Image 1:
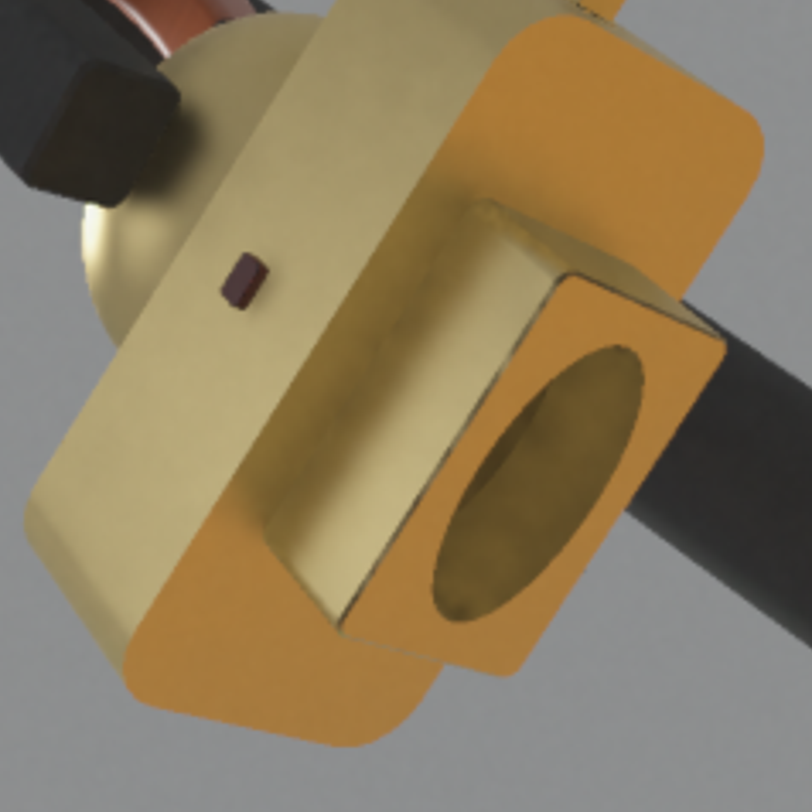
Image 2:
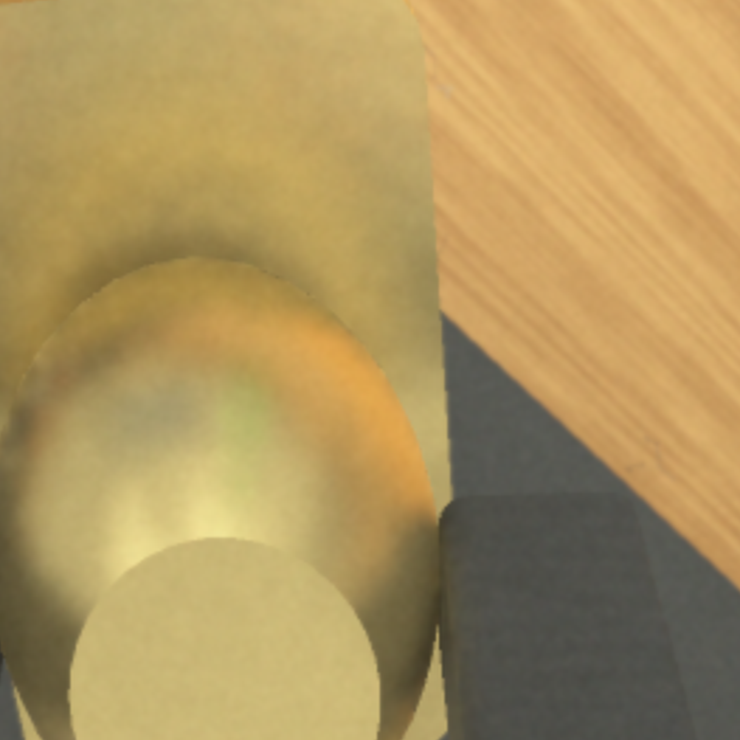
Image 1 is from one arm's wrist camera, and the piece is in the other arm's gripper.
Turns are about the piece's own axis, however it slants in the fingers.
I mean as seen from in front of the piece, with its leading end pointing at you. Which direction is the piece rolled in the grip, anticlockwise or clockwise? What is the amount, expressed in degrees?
3° clockwise
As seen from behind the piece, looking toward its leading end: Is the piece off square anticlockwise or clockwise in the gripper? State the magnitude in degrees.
3° anticlockwise
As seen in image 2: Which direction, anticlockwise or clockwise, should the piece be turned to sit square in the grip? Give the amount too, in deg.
3° clockwise
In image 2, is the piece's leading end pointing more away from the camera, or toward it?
away
